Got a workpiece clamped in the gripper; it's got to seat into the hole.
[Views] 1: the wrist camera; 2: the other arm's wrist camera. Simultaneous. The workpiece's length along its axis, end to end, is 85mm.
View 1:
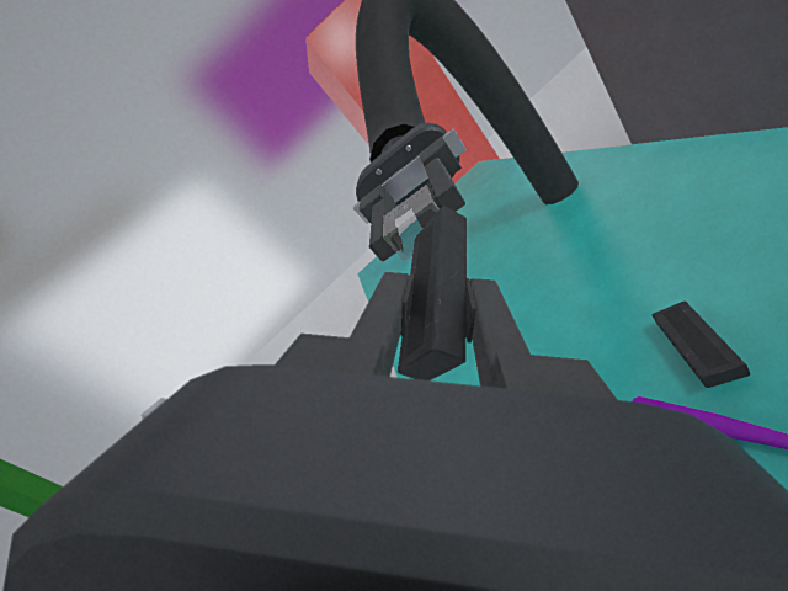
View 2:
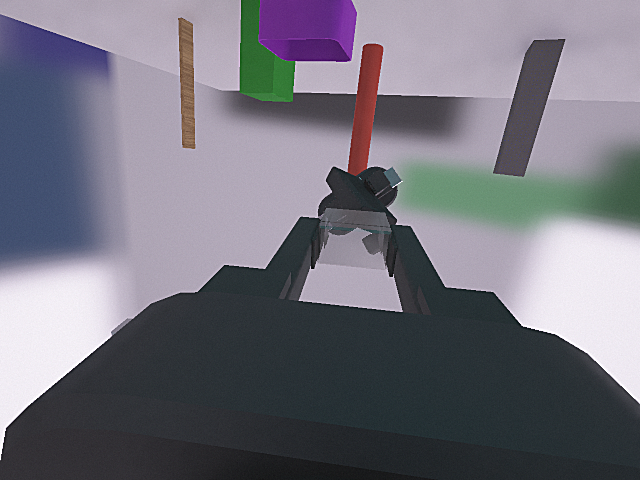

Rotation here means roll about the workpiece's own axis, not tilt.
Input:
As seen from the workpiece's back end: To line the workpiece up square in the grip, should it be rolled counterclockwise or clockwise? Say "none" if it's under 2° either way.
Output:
counterclockwise
